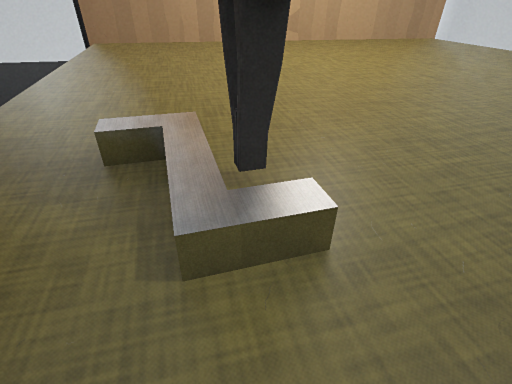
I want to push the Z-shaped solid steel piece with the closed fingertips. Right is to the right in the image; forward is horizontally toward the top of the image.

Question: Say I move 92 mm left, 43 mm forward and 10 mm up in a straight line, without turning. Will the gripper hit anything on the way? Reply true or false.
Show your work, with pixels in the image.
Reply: Path of the gripper's tip: [249, 165] to [128, 124]
Height above the table: 11 mm to 22 mm
After 22 mm, a finger hits the Z-shaped solid steel piece at [204, 135].
Answer: true
